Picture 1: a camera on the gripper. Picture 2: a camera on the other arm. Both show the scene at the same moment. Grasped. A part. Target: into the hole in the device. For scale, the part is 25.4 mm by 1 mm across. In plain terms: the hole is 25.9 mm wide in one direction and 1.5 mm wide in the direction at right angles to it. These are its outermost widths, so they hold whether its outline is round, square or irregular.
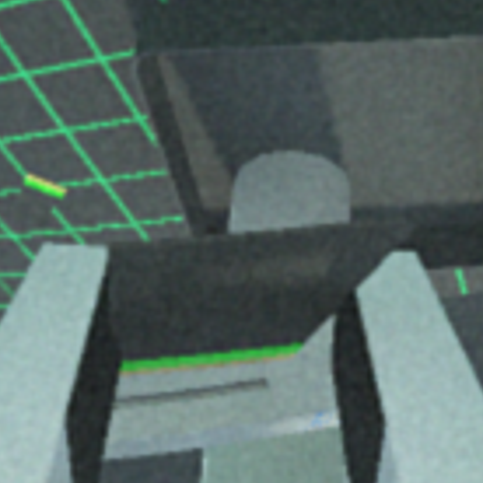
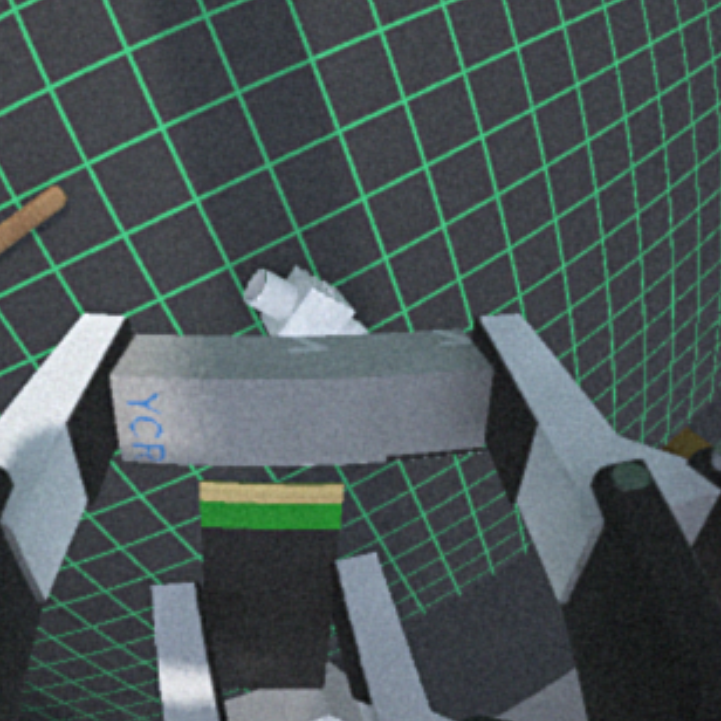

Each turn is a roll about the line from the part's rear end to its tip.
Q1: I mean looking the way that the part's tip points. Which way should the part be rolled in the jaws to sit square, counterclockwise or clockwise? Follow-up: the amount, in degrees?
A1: 9° clockwise

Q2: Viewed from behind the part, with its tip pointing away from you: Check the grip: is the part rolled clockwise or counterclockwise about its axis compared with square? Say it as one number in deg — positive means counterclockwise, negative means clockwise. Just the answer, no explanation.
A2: 9

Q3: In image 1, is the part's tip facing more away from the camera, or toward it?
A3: Away
